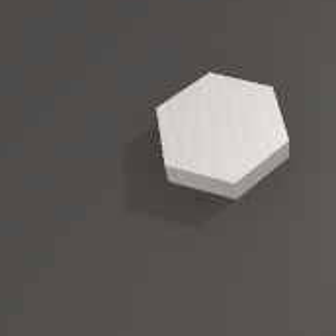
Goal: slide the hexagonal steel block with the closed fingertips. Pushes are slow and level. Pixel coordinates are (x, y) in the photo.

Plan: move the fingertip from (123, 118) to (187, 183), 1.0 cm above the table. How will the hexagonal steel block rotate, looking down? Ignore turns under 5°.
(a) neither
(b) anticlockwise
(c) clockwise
b
